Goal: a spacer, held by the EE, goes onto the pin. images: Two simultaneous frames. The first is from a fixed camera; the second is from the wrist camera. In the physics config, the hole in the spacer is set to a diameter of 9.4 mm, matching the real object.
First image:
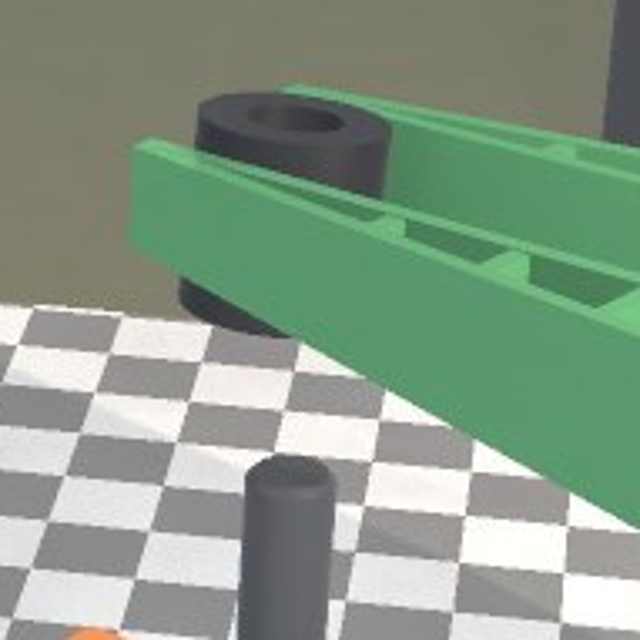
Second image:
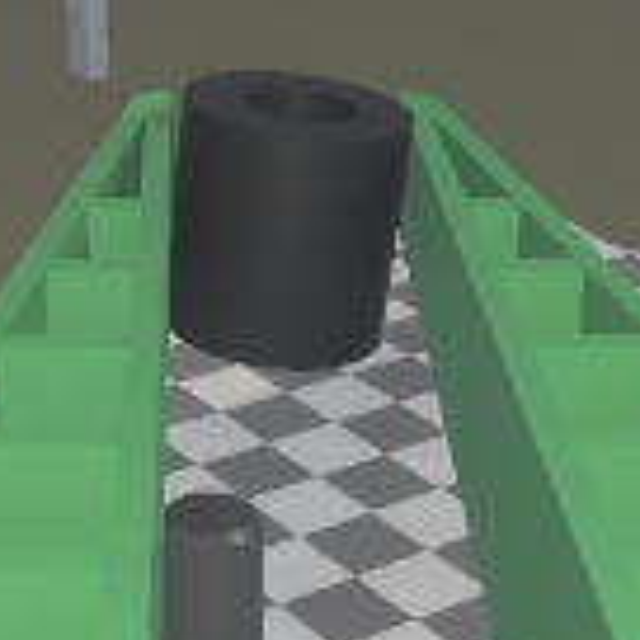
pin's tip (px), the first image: (291, 471)
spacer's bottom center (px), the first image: (272, 308)
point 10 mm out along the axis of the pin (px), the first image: (298, 375)
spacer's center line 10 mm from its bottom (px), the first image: (284, 207)
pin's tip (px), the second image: (209, 512)
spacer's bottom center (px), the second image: (269, 324)
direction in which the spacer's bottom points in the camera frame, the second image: [-0.12, 0.95, 0.30]
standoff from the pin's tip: 13.0 mm
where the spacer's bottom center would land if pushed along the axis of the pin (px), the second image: (267, 468)
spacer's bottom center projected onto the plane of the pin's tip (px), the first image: (264, 431)
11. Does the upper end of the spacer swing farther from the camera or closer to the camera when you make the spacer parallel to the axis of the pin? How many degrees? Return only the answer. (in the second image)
1° closer
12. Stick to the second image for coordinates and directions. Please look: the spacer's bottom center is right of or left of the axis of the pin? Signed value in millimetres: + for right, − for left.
4.6
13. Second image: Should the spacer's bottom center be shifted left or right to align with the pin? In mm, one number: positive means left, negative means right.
4.6
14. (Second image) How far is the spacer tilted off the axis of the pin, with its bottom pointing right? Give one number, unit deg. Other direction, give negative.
-7
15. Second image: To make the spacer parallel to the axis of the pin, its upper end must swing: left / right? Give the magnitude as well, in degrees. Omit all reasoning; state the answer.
7° left
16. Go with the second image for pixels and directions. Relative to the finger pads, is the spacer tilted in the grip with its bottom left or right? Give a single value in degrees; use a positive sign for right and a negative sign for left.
-7
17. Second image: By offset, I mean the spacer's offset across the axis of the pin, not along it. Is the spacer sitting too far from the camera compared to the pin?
Yes
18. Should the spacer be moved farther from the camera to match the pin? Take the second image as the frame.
No
